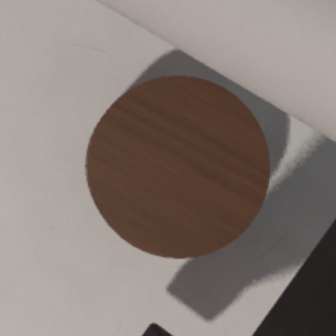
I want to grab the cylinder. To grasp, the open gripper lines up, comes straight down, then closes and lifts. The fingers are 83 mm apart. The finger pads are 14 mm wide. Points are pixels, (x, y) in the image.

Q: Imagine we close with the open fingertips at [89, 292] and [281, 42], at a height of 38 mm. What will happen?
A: The fingers miss it, and close on air.
